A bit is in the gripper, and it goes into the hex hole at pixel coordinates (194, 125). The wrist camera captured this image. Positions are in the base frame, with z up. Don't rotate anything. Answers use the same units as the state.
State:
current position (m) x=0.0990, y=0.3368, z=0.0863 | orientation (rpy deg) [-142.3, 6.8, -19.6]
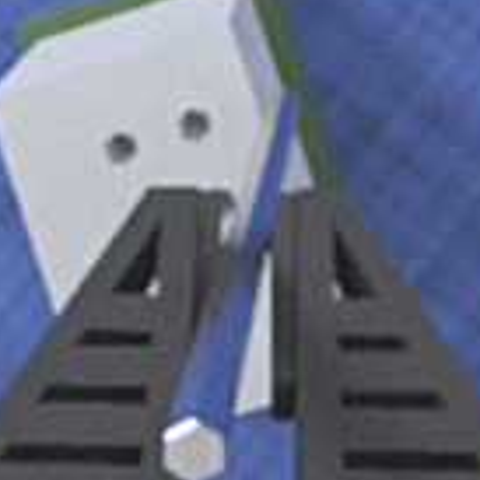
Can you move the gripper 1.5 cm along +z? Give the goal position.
x=0.0990, y=0.3368, z=0.1013
